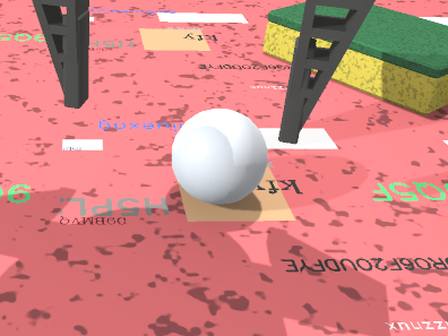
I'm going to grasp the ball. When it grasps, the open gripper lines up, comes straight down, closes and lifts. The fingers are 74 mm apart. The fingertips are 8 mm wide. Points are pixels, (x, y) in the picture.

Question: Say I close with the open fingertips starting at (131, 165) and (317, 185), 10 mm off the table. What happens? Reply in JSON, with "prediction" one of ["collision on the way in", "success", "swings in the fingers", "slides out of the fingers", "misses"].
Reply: {"prediction": "success"}
